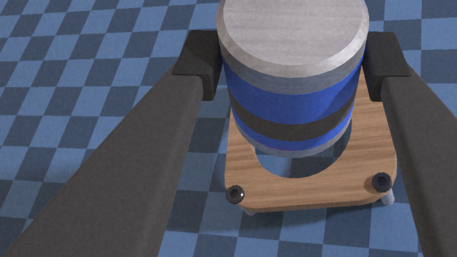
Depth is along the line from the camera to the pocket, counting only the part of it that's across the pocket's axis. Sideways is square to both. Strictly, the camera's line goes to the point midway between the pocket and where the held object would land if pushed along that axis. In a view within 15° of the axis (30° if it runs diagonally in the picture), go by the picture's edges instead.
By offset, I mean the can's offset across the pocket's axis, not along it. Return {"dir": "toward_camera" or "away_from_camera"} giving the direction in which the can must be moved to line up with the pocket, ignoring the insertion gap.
{"dir": "away_from_camera"}
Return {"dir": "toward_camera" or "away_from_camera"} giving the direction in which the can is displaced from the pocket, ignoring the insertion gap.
{"dir": "toward_camera"}
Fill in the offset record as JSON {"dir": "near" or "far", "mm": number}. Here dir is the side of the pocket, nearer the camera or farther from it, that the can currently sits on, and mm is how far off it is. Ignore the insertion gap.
{"dir": "near", "mm": 13}
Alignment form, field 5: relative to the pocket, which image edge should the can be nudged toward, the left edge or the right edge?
Left edge
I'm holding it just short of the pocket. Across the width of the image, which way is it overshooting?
To the right.
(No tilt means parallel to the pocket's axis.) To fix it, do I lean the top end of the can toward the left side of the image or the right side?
Left side
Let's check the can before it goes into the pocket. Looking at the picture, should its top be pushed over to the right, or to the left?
Left
